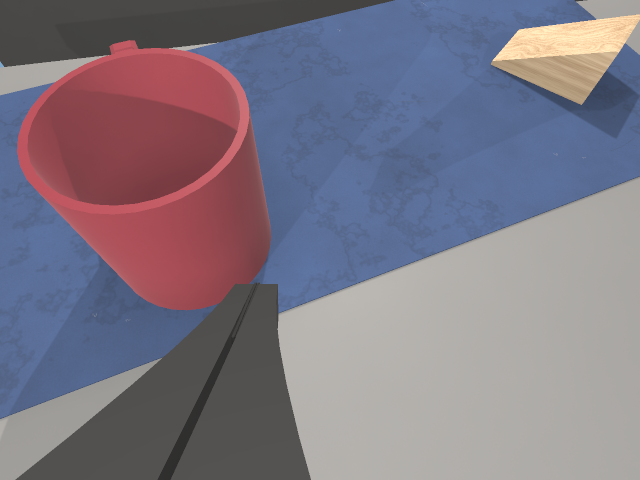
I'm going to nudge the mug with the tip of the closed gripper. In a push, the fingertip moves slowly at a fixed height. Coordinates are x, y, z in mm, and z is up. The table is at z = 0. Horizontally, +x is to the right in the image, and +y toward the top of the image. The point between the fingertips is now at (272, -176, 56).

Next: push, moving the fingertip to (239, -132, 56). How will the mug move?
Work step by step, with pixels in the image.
The push goes from (257, 299) to (187, 203).
In the image, it goes mostly up.
The center of mass is at (173, 190). Projected to the push's height, it's at (162, 166).
The push's line passes through the center of mass.
Pushing up, through the center of mass, slides it with almost no turn.
Answer: It slides along with almost no turn.
